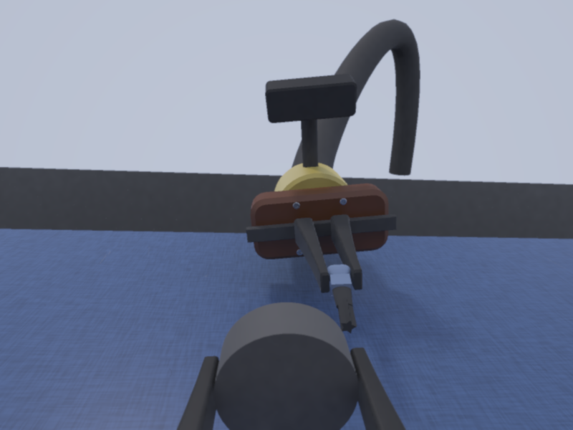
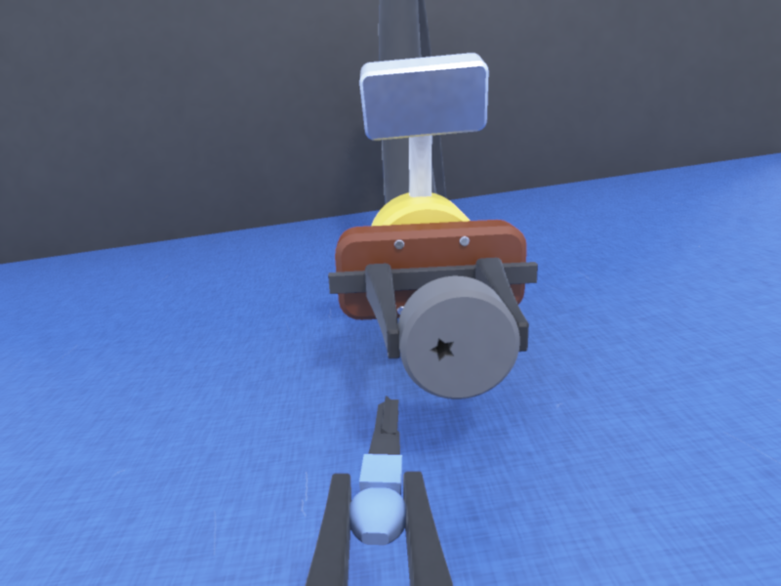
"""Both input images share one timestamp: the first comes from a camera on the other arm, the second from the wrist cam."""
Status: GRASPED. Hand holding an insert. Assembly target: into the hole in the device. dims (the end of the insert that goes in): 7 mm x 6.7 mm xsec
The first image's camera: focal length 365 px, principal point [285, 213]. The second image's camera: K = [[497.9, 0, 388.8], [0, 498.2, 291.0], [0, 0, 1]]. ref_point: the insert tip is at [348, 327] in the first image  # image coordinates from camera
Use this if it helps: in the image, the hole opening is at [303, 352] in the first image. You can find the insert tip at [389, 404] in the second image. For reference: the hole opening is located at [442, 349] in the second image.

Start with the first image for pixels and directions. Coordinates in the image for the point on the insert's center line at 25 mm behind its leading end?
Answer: [342, 295]
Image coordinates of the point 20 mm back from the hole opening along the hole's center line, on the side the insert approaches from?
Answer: [299, 319]
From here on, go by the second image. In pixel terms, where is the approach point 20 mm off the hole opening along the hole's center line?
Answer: [451, 376]
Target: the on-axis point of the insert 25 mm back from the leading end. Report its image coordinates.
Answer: [384, 453]
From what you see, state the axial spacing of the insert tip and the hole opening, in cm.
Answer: 2.3
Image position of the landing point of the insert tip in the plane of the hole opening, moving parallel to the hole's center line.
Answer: [387, 370]
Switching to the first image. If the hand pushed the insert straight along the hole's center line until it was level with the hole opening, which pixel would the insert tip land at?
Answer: [361, 366]
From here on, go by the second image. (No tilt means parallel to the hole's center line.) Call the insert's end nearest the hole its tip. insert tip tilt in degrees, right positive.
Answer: 5.1
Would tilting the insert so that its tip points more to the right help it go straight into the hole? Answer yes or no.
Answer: no
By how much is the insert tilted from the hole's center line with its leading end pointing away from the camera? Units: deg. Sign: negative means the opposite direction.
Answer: 1.1
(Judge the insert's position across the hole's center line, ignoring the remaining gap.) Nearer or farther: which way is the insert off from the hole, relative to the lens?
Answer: Farther
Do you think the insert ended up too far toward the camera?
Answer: No
